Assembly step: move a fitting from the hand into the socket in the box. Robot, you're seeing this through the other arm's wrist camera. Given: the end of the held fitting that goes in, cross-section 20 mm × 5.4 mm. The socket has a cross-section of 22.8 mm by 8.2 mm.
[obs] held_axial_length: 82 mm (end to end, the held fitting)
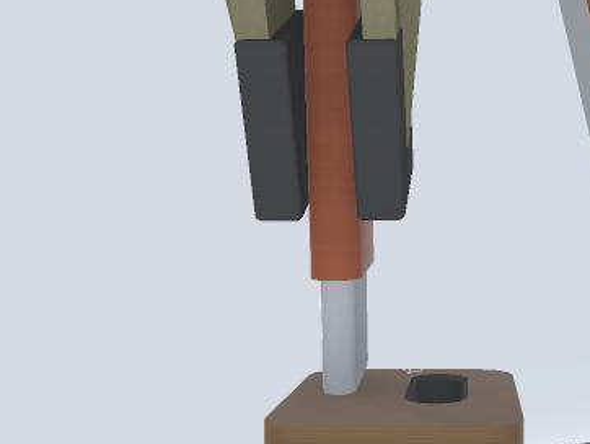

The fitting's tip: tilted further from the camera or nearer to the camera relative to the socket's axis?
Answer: Further
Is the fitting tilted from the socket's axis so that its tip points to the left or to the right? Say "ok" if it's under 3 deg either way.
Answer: ok
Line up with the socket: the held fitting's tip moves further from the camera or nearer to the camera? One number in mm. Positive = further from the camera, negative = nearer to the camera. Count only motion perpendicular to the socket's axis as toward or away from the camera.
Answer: -3
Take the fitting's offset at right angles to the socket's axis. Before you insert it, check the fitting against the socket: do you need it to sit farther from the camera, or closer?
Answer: Closer
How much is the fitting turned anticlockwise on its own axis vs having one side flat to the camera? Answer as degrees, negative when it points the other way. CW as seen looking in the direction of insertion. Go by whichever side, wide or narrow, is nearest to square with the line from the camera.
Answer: -9
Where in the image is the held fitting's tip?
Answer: (346, 377)
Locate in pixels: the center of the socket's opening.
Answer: (437, 387)
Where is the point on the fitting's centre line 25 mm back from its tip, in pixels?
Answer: (343, 229)
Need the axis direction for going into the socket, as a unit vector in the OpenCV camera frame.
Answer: [0.00, 1.00, 0.01]
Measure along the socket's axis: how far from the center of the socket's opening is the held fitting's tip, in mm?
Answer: 1 mm
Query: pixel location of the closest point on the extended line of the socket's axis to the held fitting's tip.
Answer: (437, 379)
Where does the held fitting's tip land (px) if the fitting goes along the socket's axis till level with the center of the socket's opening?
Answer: (346, 385)
